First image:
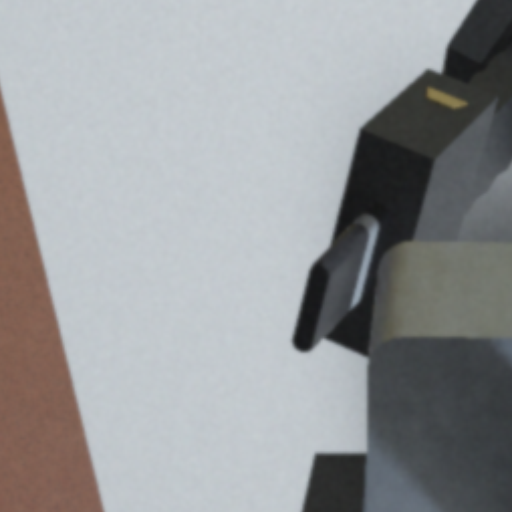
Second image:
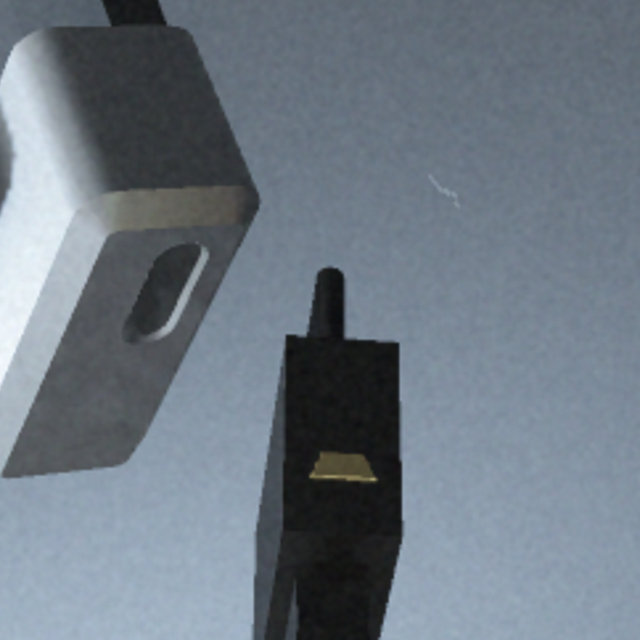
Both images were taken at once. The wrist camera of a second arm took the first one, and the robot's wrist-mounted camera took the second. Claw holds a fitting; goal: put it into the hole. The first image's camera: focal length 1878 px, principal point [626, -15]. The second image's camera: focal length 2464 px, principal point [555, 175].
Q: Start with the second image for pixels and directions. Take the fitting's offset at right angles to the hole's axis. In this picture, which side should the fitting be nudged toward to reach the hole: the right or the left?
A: It should be nudged toward the left.
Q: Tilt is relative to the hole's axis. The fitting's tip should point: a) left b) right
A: a
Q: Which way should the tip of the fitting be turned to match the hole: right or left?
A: Left
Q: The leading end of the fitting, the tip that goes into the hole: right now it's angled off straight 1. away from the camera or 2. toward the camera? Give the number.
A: 1
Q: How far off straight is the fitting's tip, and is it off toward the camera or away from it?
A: 11.3°, away from the camera
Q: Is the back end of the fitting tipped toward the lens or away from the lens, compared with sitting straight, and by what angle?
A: Toward the lens, 11.3°
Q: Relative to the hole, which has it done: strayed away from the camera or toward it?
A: away
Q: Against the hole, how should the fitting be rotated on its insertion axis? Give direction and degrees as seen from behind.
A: Clockwise 13.5°
